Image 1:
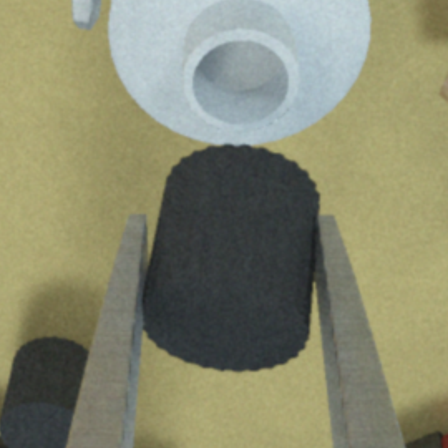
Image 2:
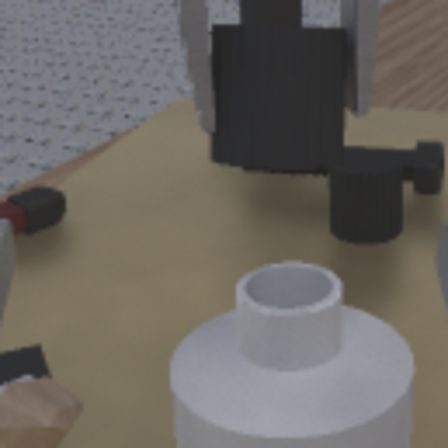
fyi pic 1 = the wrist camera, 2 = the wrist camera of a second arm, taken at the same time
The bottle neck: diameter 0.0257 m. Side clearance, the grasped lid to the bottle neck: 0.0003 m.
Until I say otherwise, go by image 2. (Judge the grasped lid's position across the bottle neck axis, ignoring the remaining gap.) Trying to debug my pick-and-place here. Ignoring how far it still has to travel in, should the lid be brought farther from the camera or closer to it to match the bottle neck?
Closer

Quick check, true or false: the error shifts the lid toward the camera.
False

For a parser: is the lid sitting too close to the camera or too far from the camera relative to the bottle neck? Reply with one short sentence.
It is too far from the camera.

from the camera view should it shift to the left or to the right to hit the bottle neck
to the right

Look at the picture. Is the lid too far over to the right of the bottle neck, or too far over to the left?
left

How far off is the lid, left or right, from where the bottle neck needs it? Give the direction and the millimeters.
1.7 mm left

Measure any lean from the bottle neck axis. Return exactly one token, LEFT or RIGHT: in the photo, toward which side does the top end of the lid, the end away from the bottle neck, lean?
RIGHT

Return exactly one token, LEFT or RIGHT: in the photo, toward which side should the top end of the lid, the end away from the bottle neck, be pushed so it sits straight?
LEFT

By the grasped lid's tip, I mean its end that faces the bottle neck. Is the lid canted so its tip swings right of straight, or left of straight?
Left

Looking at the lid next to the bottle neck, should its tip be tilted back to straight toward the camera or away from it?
Its tip should be tilted back away from the camera.
